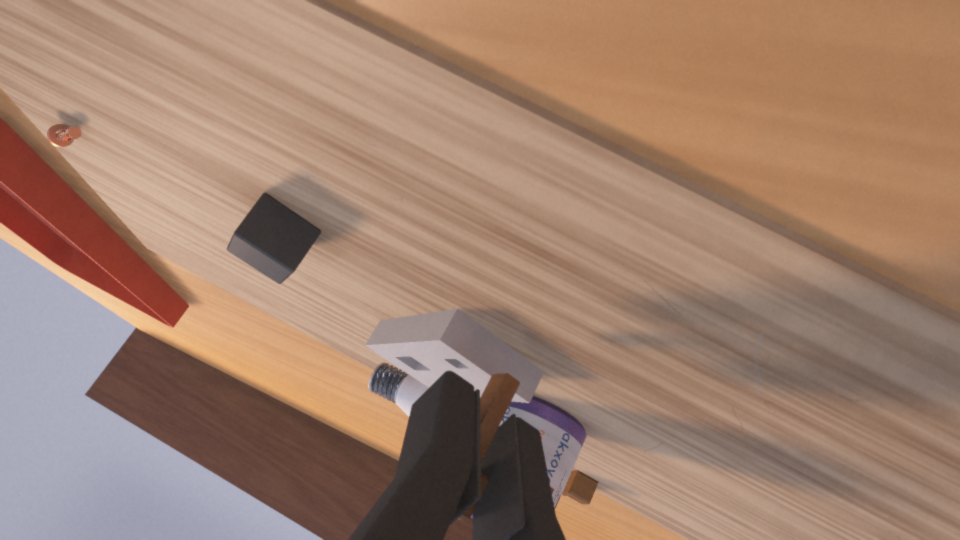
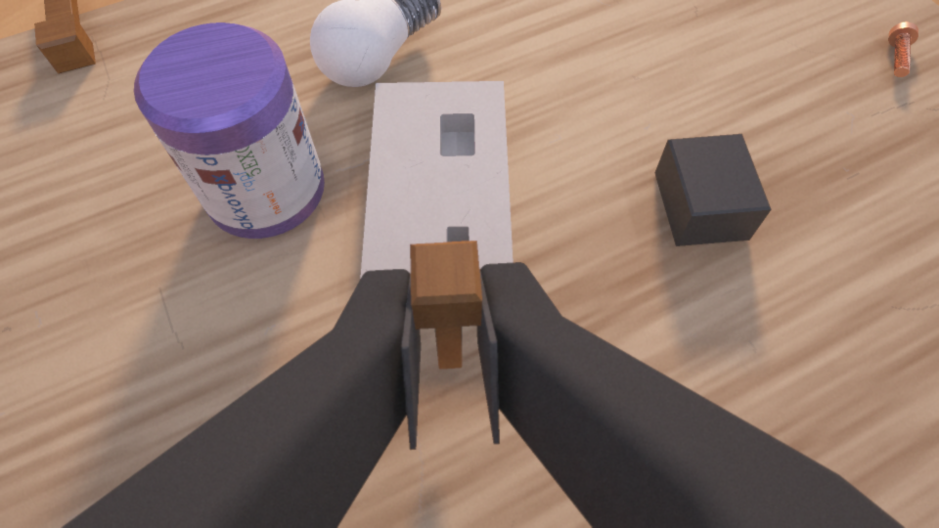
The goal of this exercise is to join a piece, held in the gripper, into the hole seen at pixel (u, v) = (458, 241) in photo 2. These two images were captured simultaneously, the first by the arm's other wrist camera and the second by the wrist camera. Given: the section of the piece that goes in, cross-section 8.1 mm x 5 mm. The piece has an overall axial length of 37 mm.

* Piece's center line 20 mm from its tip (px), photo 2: (447, 312)
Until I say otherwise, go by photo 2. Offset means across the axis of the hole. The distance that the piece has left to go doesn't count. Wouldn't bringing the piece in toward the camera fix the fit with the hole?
No
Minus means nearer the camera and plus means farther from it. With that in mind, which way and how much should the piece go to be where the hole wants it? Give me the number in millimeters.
+29.1 mm
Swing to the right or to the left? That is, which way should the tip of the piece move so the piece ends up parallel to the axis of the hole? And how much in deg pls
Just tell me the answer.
1 deg right
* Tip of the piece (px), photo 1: (506, 377)
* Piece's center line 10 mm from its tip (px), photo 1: (489, 410)
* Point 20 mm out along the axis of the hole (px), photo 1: (425, 422)
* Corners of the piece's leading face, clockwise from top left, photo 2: (439, 335), (458, 334), (460, 366), (440, 368)
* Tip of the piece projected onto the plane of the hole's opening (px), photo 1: (511, 367)
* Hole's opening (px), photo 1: (456, 363)
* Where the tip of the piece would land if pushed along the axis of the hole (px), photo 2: (450, 356)
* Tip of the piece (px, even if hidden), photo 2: (449, 351)
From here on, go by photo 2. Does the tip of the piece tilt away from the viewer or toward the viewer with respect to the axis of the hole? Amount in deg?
1 deg away
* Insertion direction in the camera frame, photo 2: [0.01, 0.49, 0.87]
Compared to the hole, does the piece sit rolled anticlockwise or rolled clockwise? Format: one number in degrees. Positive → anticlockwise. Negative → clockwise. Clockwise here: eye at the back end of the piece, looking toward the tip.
3
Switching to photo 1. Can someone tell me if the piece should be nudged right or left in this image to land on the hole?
It should be nudged left.
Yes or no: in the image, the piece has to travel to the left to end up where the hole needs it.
Yes
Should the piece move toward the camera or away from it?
away
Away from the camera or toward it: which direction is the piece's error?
Toward the camera.
